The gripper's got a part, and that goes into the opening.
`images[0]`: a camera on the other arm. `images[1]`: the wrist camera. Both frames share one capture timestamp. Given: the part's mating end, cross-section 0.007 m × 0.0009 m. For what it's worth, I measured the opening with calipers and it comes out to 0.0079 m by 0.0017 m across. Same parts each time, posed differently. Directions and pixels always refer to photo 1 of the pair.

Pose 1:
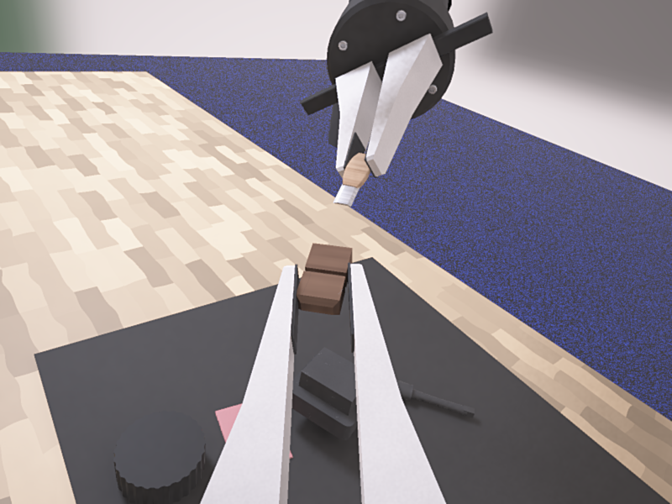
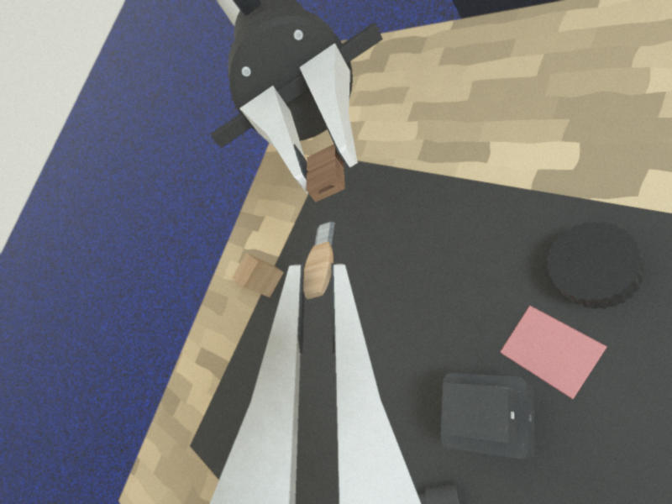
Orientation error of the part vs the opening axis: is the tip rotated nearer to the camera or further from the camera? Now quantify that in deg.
3 degrees further
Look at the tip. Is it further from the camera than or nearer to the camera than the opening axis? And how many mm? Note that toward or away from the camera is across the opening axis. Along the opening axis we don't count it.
1.9 mm nearer
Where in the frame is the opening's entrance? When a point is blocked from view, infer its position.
[332, 252]

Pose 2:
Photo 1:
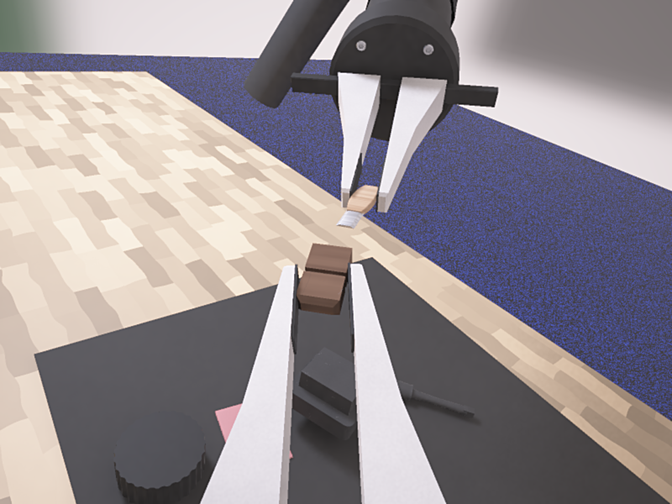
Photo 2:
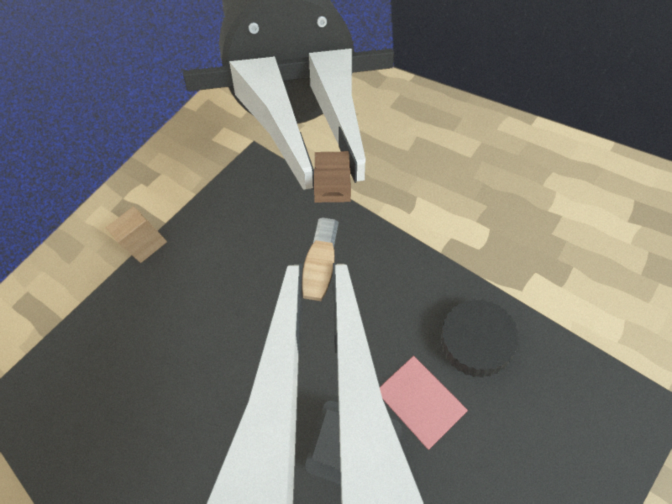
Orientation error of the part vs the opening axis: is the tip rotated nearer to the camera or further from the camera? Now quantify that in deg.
8 degrees nearer
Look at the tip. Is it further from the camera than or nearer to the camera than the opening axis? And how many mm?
0.4 mm nearer
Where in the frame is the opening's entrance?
[332, 252]

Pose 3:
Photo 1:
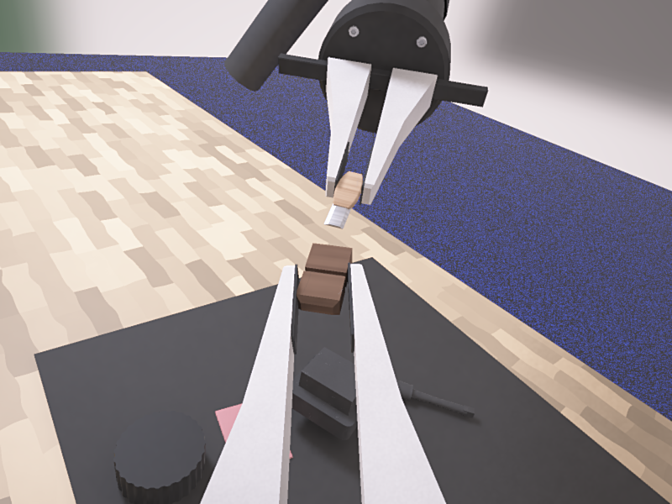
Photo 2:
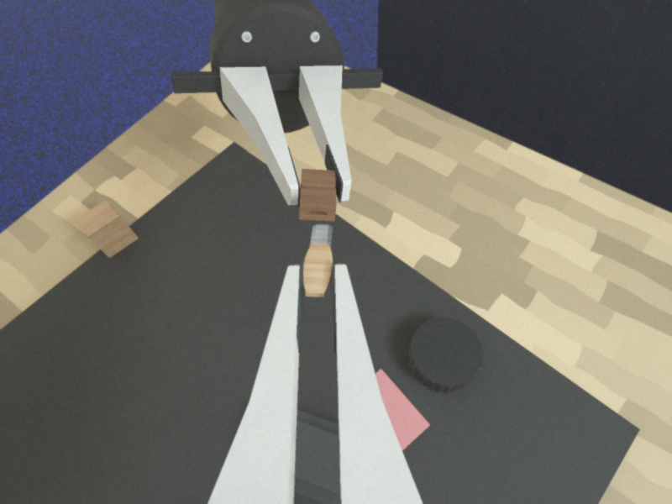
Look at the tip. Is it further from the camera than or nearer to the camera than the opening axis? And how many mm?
2.6 mm nearer
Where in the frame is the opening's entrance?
[332, 252]

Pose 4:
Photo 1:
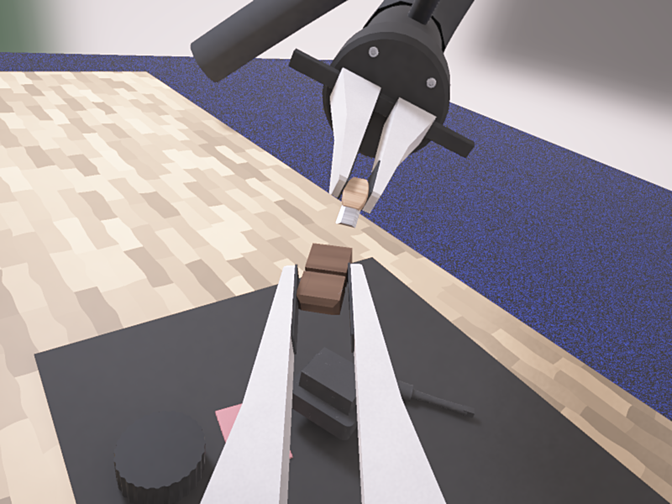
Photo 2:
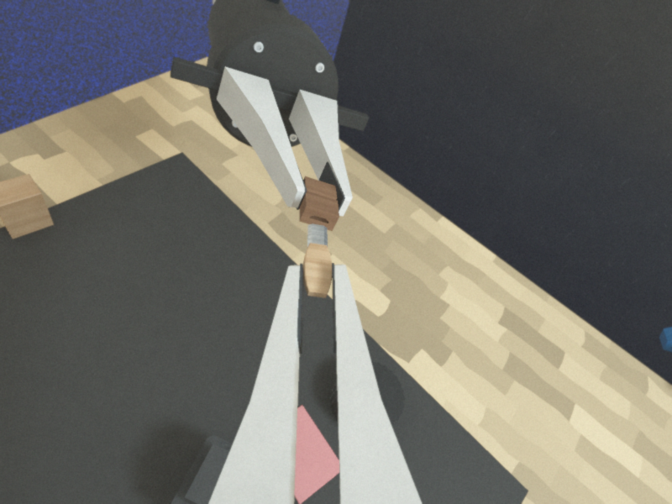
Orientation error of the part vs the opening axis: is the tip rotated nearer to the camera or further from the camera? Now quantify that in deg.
7 degrees nearer
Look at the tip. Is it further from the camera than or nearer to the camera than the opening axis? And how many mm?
4.3 mm nearer
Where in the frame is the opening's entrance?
[332, 252]

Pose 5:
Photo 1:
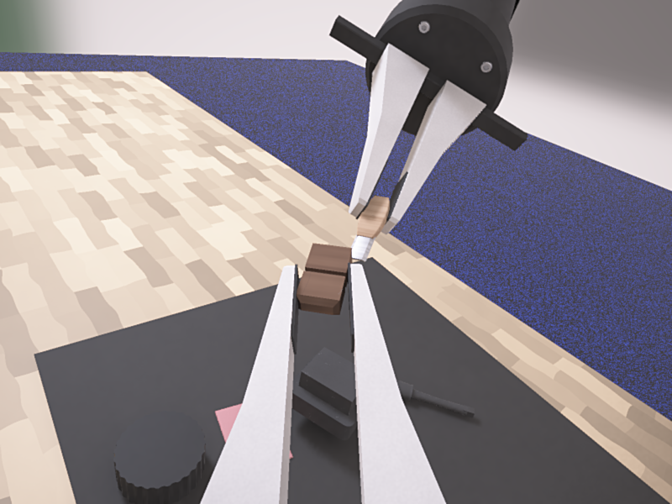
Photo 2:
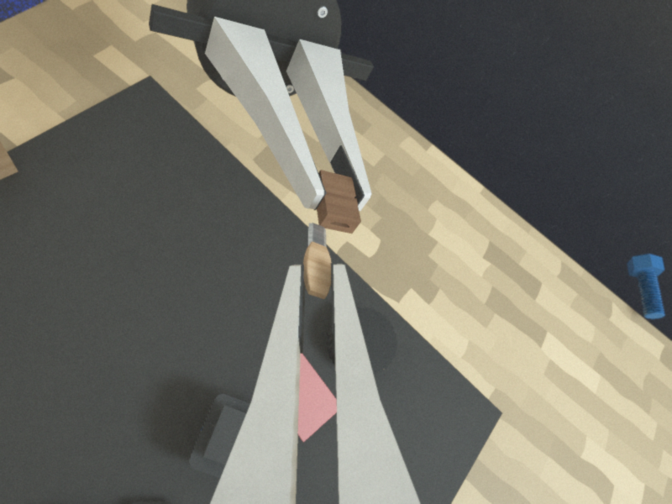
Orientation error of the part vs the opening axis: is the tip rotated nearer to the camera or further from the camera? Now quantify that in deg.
6 degrees further
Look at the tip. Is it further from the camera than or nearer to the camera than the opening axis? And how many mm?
0.8 mm further
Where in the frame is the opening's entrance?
[332, 252]
